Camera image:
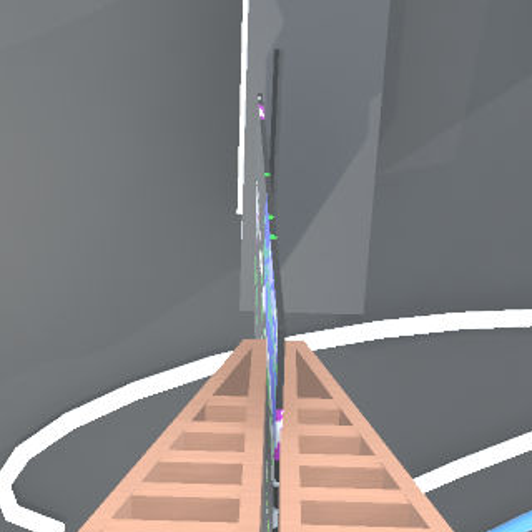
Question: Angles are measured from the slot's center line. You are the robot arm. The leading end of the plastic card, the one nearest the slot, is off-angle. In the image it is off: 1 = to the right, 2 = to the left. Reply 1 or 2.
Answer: 2

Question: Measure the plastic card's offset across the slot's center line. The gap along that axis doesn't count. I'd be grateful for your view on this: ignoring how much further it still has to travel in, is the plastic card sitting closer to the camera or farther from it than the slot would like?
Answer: farther

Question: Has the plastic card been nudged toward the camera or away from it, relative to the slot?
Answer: Away from it

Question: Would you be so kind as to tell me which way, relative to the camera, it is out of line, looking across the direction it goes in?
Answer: Away from the camera

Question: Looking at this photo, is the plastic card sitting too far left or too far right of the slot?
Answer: It's sitting too far left.

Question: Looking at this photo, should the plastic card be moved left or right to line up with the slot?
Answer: It should be moved right.
